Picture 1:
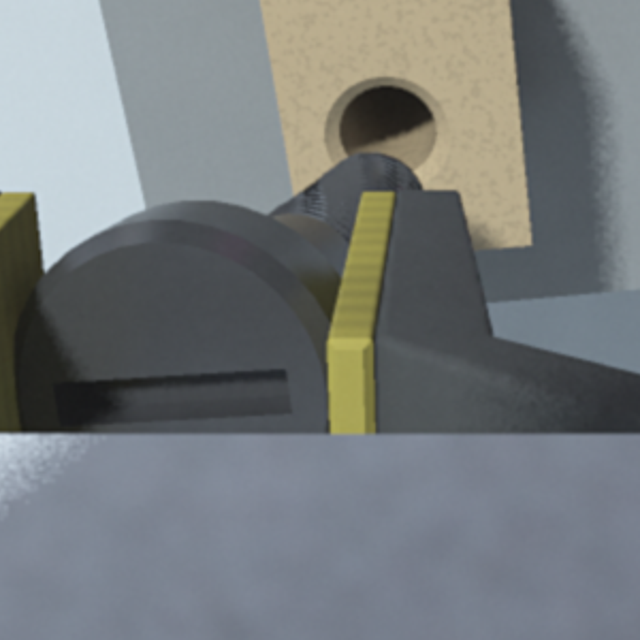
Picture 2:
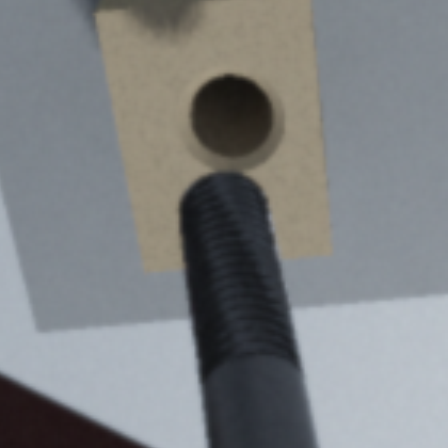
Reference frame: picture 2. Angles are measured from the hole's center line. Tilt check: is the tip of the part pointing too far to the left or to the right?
left
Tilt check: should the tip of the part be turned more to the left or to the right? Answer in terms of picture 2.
right
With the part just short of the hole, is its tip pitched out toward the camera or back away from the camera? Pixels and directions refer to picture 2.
Out toward the camera
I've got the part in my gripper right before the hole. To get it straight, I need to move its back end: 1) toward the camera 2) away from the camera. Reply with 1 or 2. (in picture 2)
1
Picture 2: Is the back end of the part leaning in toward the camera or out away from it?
away
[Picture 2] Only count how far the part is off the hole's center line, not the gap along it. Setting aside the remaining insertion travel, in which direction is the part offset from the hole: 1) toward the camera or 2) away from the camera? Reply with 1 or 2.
2
